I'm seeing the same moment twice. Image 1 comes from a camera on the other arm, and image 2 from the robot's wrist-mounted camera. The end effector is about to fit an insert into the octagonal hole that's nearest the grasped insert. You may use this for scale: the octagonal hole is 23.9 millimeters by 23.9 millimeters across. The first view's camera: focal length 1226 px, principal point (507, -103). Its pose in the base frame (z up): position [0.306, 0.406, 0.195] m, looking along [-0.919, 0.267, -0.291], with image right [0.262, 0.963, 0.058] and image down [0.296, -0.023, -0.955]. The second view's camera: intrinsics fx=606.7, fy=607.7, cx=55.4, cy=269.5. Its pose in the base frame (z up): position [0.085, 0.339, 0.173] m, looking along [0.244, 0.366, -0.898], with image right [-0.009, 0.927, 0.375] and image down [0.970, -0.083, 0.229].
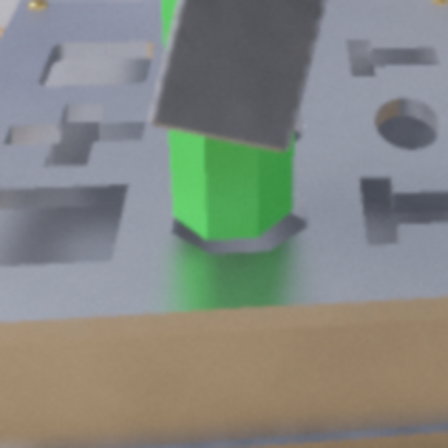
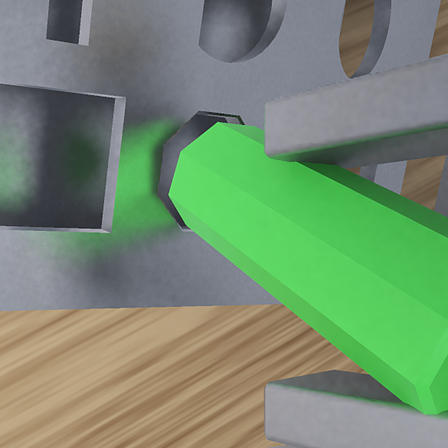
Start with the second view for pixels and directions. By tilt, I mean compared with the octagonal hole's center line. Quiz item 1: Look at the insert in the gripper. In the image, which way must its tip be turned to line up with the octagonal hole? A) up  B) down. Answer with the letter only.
B
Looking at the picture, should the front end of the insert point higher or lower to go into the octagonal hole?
lower
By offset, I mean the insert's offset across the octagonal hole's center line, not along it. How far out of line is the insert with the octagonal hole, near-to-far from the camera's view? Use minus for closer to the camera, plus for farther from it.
-1.2 mm
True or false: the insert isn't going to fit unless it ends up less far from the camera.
False
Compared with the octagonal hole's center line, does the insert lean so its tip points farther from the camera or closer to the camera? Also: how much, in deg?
Closer, 1°
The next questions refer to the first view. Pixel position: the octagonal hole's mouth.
(241, 215)
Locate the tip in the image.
(234, 198)
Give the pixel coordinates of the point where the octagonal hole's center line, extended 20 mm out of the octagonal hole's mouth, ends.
(240, 120)
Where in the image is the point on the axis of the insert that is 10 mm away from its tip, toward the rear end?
(233, 159)
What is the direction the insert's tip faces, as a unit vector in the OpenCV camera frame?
[-0.10, 0.84, 0.53]
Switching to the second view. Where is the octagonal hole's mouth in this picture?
(210, 173)
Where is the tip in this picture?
(216, 175)
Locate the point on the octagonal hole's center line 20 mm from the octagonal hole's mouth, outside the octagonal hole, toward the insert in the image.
(277, 183)
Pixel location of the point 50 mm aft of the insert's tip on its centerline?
(418, 302)
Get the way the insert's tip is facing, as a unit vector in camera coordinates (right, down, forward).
[-0.34, -0.48, 0.81]
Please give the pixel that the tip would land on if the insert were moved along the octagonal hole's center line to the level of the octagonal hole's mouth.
(206, 173)
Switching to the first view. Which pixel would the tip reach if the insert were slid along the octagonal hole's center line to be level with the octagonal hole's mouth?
(234, 215)
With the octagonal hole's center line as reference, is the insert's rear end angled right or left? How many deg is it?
0°
